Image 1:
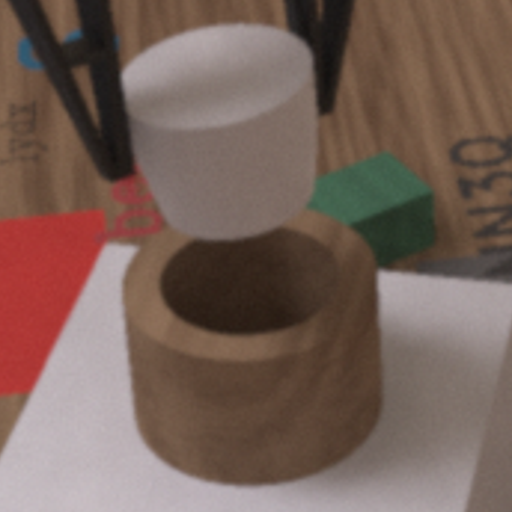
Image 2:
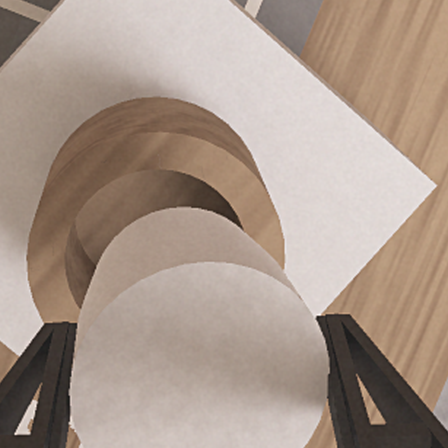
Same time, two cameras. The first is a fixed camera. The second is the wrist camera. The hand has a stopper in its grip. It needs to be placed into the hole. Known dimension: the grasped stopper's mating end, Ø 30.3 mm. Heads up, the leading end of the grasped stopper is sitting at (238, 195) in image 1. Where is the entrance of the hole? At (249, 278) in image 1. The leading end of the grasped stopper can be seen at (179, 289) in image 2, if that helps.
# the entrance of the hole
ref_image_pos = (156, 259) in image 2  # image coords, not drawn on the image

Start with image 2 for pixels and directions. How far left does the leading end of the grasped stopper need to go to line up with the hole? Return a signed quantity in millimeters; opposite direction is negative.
3
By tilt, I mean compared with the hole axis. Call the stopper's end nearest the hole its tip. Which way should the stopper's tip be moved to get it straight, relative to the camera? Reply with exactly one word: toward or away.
away
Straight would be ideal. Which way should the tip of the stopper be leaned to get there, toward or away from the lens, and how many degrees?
Away from the lens, 5°
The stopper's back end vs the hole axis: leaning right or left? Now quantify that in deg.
right, 4°
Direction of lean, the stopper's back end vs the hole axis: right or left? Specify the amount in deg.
right, 4°
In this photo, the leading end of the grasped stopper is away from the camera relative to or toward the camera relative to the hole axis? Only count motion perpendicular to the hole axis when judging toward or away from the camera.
toward
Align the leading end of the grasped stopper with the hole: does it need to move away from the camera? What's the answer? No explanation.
yes
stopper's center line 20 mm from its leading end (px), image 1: (217, 93)
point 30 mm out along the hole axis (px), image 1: (239, 133)
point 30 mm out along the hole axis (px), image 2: (161, 345)
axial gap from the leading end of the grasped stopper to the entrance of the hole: 21 mm
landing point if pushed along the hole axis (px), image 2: (173, 236)
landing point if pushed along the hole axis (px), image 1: (245, 295)
